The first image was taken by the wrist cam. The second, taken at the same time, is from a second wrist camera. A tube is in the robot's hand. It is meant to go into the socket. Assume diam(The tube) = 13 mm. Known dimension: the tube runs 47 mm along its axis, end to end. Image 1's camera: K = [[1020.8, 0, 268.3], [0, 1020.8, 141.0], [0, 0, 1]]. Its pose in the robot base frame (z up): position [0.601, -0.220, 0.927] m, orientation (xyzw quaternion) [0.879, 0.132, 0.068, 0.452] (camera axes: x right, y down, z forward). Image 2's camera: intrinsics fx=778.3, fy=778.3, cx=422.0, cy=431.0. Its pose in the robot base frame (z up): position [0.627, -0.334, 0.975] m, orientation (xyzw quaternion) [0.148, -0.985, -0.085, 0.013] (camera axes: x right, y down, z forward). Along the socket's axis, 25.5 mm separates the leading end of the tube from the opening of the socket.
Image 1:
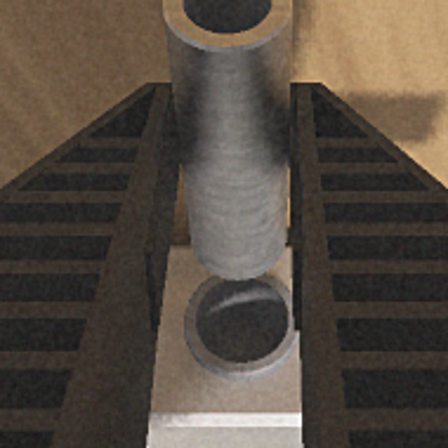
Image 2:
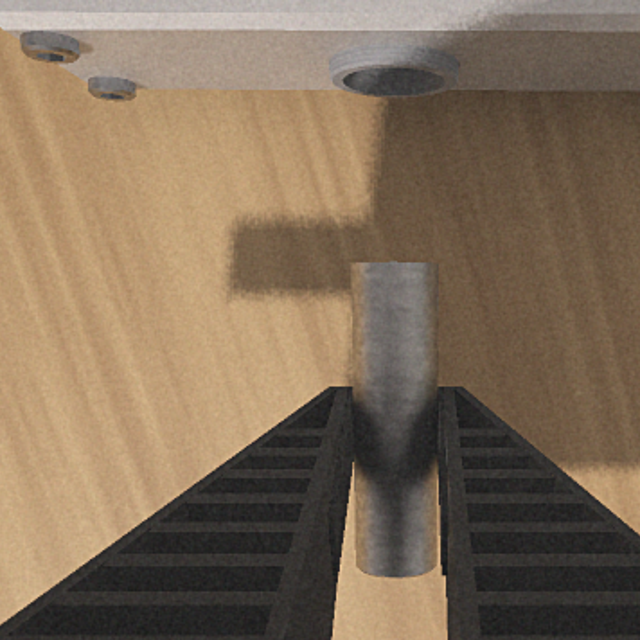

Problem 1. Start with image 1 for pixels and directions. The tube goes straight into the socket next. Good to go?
Yes. It's lined up and straight, so slide it straight in.
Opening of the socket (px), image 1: (242, 318)
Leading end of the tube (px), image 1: (238, 237)
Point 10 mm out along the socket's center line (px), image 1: (240, 289)
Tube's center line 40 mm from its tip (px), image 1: (229, 45)
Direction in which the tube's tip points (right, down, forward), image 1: [0.00, 0.58, 0.81]
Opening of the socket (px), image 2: (394, 82)
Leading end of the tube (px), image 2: (394, 263)
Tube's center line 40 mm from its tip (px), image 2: (396, 523)
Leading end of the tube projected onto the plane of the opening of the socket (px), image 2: (394, 82)
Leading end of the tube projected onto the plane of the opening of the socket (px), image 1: (242, 319)

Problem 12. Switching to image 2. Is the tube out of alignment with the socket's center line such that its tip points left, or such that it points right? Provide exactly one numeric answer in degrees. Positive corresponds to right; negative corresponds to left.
-0.2
